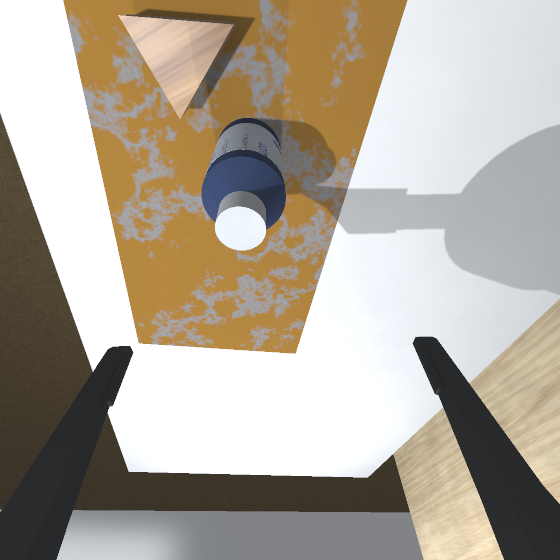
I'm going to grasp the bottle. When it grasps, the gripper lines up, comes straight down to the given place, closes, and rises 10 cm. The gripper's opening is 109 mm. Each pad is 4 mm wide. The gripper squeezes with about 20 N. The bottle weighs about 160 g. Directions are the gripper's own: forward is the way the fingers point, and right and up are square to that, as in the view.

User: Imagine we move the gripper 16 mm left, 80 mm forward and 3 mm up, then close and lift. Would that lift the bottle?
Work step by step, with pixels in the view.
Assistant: Open fingertips: [147, 230] and [337, 226]
Their height above the table: 115 mm
Way in: clear.
The fingers overlap it by 7 mm from their tips.
Width at the pads: 27 mm
Once gripped, the pads press on it about 10° from head-on.
Weight: about 160 g
Center of mass: [246, 177], 4 mm horizontally from the middle of where it's gripped
The pads can hold that.
Answer: Yes
